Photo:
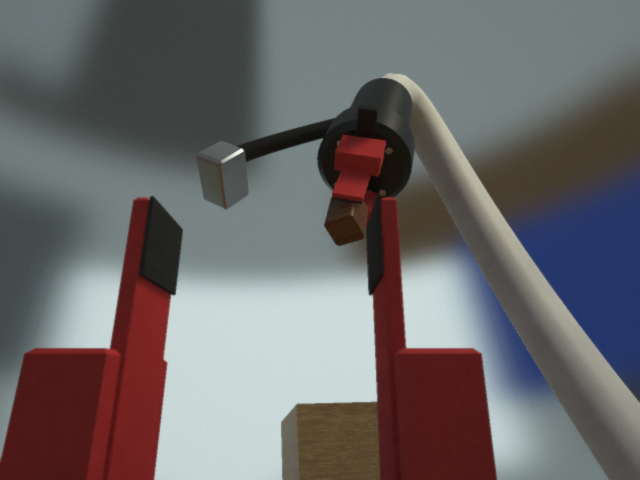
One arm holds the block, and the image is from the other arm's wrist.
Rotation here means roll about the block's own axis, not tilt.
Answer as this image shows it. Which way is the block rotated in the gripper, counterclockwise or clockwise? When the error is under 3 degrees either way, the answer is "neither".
Counterclockwise

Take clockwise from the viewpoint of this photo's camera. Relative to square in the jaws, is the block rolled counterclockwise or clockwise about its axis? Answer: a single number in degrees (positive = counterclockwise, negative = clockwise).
30
